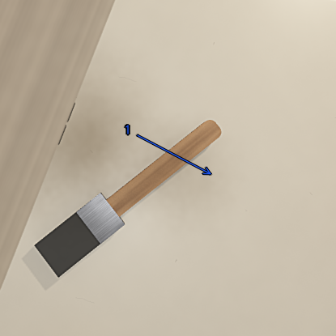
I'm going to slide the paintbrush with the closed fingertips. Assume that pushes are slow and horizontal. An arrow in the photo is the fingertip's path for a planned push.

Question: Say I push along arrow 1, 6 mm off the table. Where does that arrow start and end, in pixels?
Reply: From [137, 135] to [210, 173]

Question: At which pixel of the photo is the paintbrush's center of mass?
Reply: [120, 201]

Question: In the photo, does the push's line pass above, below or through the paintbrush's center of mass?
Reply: Above it

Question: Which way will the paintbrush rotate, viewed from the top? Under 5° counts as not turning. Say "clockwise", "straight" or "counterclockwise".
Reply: clockwise
